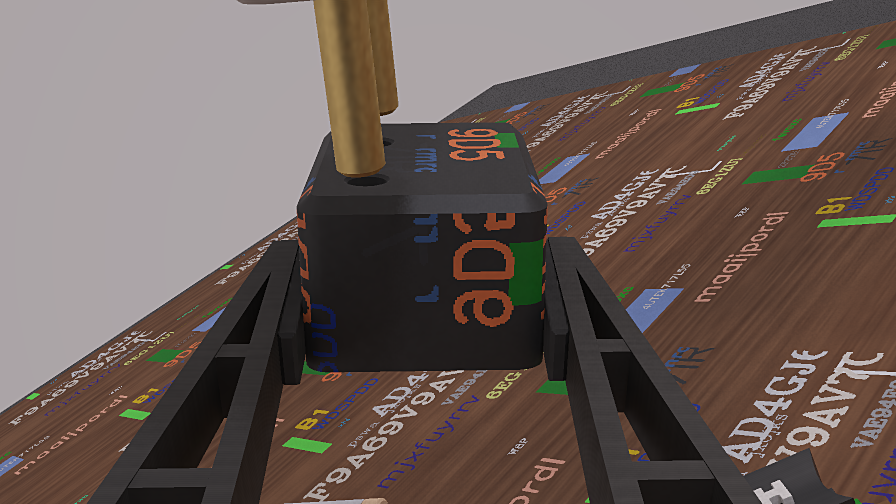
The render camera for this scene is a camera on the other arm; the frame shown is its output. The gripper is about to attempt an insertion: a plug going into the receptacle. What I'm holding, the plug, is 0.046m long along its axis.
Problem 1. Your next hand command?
Tilt the plug's back end 5° right and 3° away from the camera, pivoting on its tip. Roll it 2° counterclockwise, as seen from its back end. Move the plug 36.9 mm away from the camera. Then slide it straight in.
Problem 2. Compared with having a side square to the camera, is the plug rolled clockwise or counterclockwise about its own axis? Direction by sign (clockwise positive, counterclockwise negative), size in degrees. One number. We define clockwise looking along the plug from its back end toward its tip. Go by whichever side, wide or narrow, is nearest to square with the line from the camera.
7
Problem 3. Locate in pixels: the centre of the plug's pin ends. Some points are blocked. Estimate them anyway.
(370, 138)
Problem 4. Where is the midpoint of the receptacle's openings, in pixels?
(371, 159)
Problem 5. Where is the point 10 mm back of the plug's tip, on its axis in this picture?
(358, 36)
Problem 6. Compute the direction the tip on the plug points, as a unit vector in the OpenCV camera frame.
[0.09, 0.91, 0.40]
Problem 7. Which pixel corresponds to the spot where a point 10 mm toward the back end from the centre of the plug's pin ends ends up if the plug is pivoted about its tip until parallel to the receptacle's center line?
(367, 34)
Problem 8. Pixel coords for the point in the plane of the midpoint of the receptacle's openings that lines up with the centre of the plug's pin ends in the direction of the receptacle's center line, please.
(374, 256)
